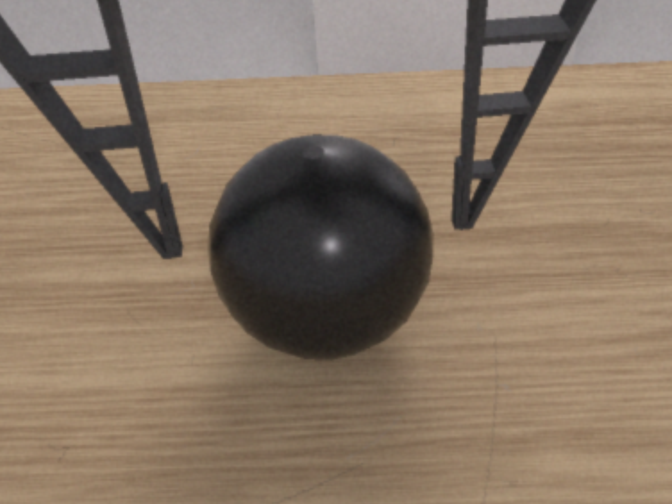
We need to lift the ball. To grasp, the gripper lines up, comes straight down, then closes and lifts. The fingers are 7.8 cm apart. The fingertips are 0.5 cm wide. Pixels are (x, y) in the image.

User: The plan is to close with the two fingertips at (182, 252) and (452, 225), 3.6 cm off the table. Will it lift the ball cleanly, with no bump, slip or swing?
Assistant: Yes
